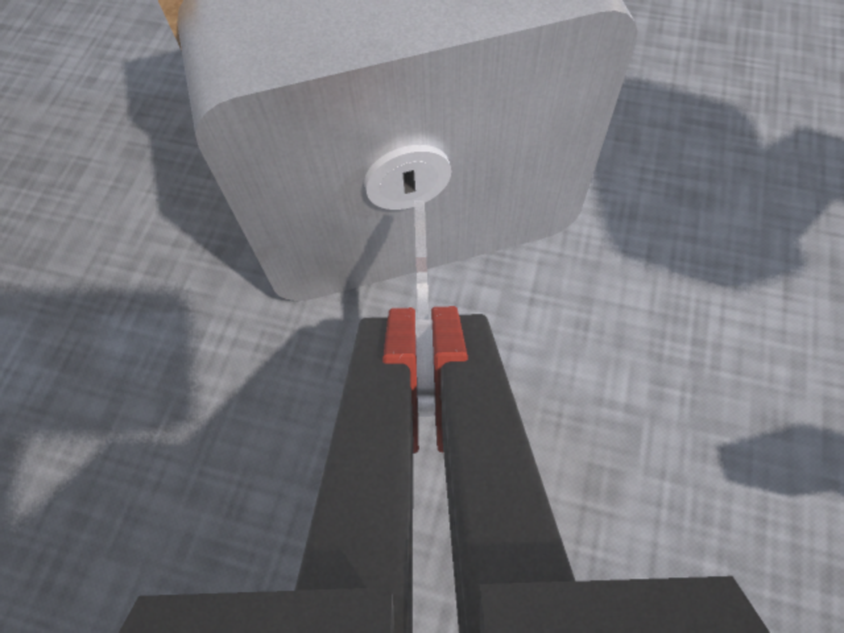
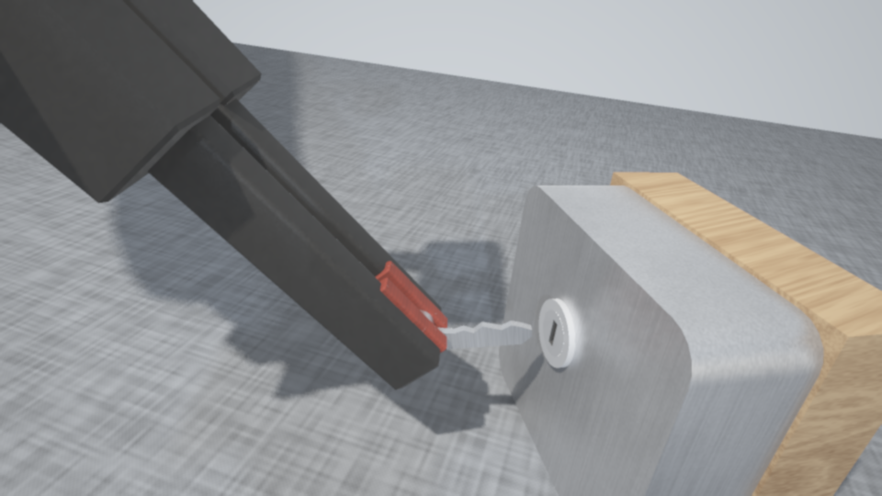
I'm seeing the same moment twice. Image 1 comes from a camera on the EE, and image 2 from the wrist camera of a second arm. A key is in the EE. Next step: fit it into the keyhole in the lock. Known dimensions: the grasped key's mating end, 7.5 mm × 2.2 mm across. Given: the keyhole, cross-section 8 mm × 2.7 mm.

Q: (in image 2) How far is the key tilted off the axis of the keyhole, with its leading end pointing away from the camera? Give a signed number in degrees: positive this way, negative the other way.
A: -18

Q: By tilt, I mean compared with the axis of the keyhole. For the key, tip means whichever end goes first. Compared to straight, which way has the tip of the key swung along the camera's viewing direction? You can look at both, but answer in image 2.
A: Toward the camera

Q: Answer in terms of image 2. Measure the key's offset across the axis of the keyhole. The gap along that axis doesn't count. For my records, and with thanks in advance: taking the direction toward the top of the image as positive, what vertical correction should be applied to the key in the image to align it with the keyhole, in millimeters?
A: -1.1 mm

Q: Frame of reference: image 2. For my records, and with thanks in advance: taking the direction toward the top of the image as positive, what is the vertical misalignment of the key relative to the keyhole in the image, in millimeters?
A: +1.1 mm

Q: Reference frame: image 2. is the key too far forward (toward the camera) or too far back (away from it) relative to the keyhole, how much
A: too far forward, 1.5 mm
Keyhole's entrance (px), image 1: (409, 182)
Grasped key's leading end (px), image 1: (419, 202)
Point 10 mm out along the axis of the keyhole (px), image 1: (421, 217)
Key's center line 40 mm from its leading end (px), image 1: (425, 385)
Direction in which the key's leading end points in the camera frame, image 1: [-0.03, -0.97, 0.24]
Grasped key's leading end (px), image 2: (531, 330)
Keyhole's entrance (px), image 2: (553, 333)
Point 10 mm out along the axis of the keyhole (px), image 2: (520, 335)
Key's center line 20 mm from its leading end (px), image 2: (461, 335)
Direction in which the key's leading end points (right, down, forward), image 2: [0.99, -0.09, -0.07]
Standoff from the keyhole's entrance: 7.2 mm
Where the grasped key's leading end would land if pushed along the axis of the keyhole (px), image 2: (554, 329)
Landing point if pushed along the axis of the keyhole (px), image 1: (410, 176)
